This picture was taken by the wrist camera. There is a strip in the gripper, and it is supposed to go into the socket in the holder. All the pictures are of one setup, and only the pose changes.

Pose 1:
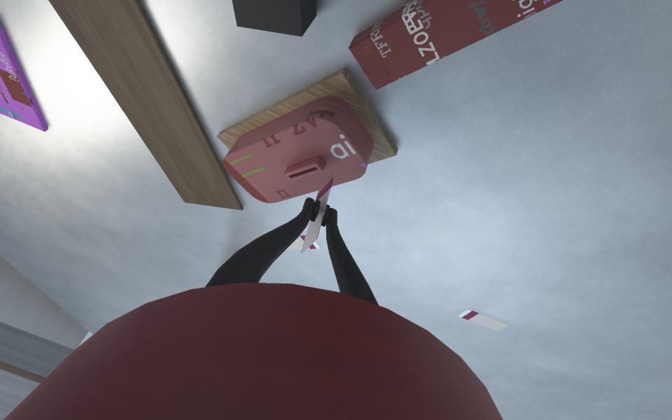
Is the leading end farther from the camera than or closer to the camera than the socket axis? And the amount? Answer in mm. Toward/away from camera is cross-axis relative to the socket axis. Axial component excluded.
7 mm closer
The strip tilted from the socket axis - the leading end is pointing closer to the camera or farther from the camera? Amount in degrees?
0.5° closer
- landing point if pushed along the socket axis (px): [329, 174]

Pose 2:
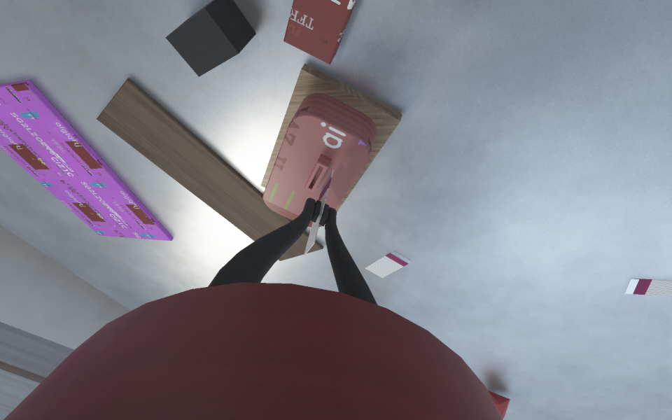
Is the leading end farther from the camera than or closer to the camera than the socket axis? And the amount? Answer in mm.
6 mm closer
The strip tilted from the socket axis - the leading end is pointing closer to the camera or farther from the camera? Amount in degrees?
6.6° closer
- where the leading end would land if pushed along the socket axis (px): [329, 175]

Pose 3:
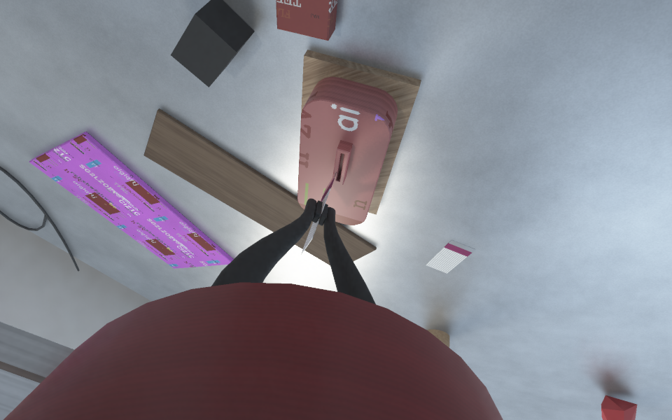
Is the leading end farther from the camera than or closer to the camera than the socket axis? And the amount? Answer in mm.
10 mm farther
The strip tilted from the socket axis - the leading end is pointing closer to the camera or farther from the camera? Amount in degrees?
1.3° closer
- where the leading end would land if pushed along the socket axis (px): [331, 179]

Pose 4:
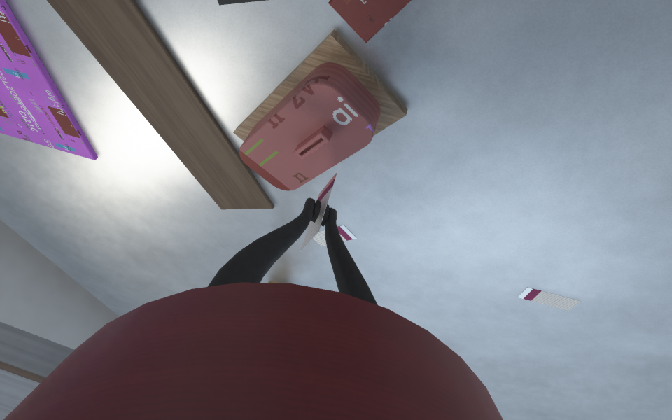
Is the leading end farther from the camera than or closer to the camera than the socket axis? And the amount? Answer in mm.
5 mm farther
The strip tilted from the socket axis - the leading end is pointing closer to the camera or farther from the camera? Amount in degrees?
7.8° farther
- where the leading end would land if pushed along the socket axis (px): [334, 166]

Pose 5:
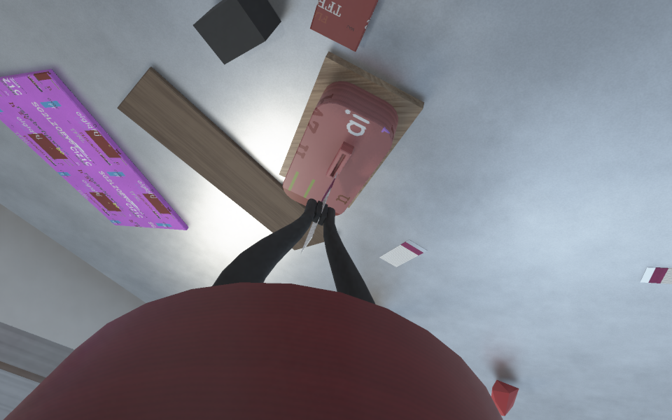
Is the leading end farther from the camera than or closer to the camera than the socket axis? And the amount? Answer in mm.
0 mm
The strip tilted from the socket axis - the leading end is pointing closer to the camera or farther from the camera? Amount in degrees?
0.0°
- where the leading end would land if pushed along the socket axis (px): [337, 166]

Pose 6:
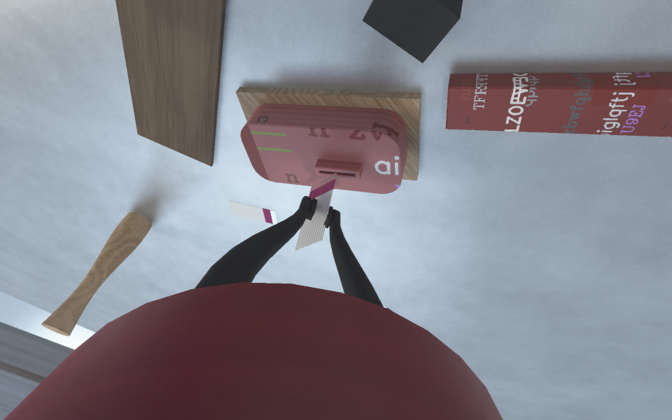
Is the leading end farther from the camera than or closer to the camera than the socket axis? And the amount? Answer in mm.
2 mm farther
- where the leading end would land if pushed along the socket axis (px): [326, 172]

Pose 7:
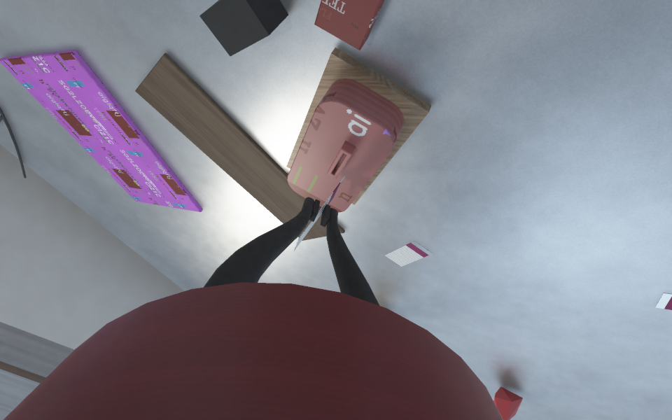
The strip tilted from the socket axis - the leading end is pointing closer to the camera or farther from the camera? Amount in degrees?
6.6° closer
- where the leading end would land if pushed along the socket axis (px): [348, 168]

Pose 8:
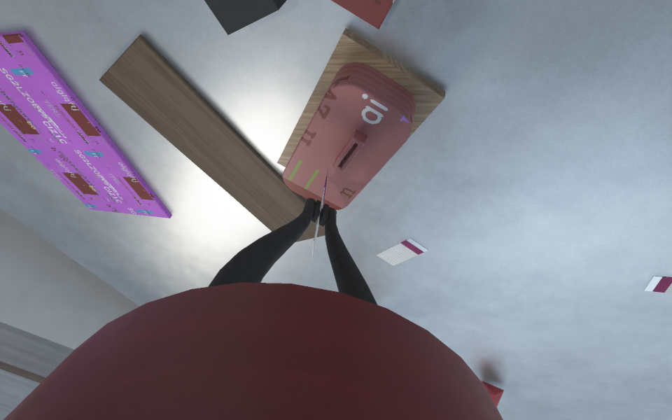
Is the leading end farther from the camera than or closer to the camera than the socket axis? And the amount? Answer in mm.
14 mm farther
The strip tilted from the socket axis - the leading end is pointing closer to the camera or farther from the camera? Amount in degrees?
3.7° closer
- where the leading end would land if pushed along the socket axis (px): [330, 171]
